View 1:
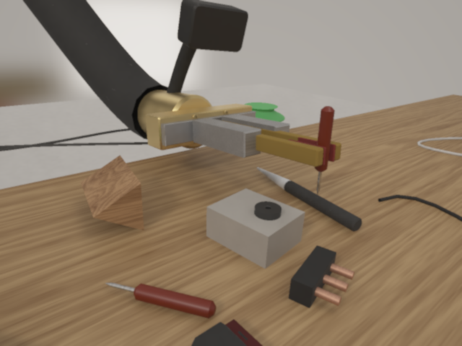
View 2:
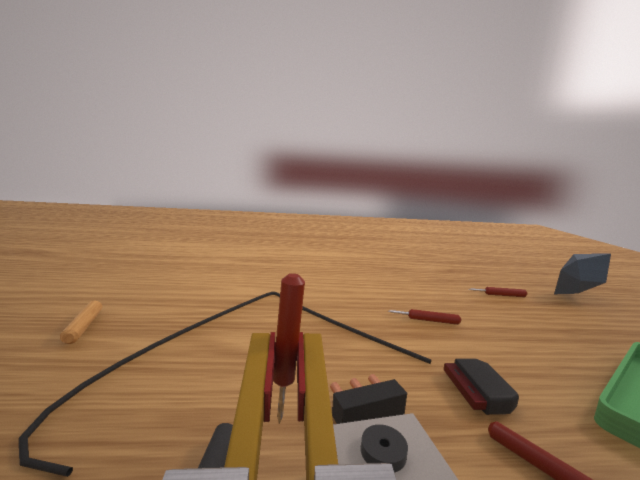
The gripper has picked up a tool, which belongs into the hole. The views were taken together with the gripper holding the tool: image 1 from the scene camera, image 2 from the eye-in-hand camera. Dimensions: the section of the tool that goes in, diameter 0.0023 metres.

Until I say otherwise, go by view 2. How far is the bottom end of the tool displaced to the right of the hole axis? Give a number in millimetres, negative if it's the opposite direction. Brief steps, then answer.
Tip at (279, 423), hole at (384, 442)
Gap along the axis ≈ 1.3 mm
Pushed straight in, it lands at (279, 426)
Its miss has a component of 106.4 px to the left
Scale that way ≈ 2.65 px/mm
Offset = 106.4 / 2.65 = 40.2 mm
=> -40.2
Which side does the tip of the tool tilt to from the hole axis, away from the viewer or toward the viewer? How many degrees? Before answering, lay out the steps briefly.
If it were straight, the tool would be seen about 48° from end-on
It's seen about 48° from end-on
Its back end leans 48 - 48 = 0°
=> 0 degrees
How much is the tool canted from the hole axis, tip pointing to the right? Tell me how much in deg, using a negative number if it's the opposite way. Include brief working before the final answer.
Tip at (279, 423)
50 mm back along its center line: (291, 302)
If it were straight, that would be at (284, 302)
The difference has a component of 6.8 px to the right
At about 2.8 px/mm, that's 6.8 / 2.8 = 2.4 mm
Its back end leans asin(2.4 / 50) = 3° that way, so its tip points to the left
=> -3
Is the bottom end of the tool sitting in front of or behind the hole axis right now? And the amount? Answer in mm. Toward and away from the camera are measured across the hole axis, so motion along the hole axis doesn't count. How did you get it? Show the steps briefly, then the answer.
View 2: tip at (279, 423), hole at (384, 442)
View 1: tip at (317, 194), hole at (268, 207)
Let g be the gap along the axis, d the offset away from view 2's camera, and s the offset to the right in view 2
s ≈ -40.2 mm
In view 2 it looks -3.5 mm out along the axis: 0.73 g + 0.67 d + 0.13 s = -3.5
In view 1 it looks 12.3 mm out along the axis: 0.88 g - 0.37 d - 0.29 s = 12.3
Solving: g = 1.2 mm, d = 1.2 mm
=> Behind, 1.2 mm
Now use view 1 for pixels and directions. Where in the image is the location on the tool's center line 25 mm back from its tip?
(321, 160)
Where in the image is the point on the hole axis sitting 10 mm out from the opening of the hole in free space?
(269, 193)
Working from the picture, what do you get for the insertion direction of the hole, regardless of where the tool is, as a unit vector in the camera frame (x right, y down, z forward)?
[-0.04, 0.92, 0.39]
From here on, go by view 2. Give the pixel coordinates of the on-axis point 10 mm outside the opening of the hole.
(387, 419)
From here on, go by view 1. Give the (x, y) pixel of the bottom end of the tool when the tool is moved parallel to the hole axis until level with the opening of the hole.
(317, 196)
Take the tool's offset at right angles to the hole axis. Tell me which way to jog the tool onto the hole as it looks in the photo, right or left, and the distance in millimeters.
Left, 30.5 millimeters
